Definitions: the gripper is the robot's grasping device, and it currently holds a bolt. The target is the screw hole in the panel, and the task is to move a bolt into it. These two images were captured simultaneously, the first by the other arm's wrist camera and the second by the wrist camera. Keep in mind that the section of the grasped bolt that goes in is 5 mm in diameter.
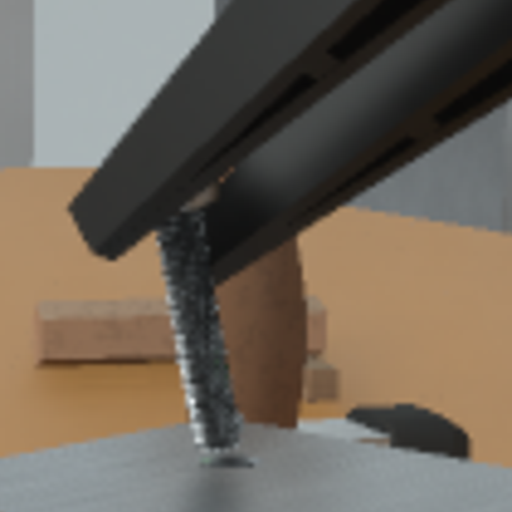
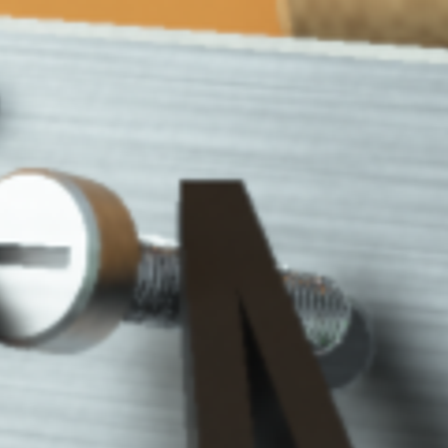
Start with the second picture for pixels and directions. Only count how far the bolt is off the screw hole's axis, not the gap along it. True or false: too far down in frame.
False
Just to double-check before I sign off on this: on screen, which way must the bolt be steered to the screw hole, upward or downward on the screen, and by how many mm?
Downward, 1.5 mm
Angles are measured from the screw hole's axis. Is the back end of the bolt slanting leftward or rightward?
It slants leftward.
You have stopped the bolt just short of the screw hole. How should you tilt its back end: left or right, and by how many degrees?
Right, 18°
